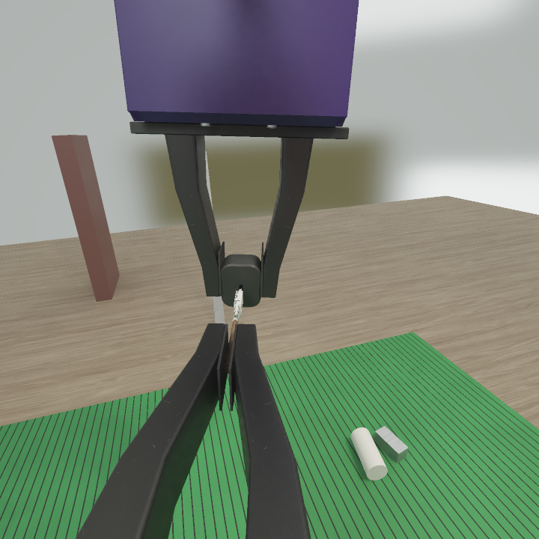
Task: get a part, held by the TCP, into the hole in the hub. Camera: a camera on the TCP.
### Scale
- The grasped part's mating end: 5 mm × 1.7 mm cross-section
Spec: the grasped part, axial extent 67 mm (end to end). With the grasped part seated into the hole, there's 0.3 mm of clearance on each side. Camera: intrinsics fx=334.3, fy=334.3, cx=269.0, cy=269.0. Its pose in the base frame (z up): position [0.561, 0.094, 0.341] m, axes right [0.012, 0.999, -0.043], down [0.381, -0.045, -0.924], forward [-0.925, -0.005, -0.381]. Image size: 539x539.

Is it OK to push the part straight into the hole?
Yes. It's lined up and straight, so push it straight in.
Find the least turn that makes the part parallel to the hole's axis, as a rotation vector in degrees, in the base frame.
[0, 0, 0]
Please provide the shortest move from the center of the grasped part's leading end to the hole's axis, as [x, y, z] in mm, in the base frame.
[0.0, 0.0, 0.0]
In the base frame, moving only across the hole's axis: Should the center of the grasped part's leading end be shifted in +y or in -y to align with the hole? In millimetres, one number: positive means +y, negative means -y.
0
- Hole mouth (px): (240, 288)
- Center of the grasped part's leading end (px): (240, 291)
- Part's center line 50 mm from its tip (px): (232, 343)
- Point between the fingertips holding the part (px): (232, 343)
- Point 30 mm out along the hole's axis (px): (236, 315)
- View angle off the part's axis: 31°
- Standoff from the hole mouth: 4 mm
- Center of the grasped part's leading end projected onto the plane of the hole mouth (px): (240, 288)
